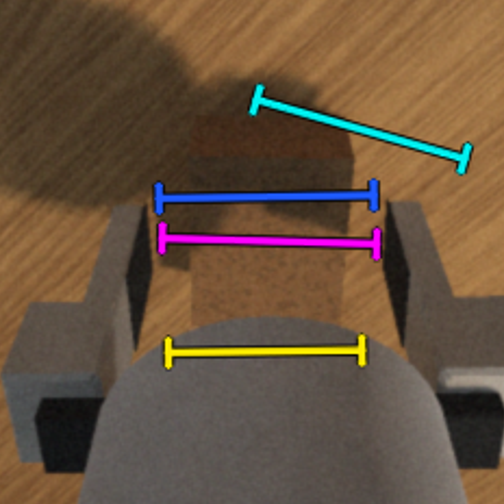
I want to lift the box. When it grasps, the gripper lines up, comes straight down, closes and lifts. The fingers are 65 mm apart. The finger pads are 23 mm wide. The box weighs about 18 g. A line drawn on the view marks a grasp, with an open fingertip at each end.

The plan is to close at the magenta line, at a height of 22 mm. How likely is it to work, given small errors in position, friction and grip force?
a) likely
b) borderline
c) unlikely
a
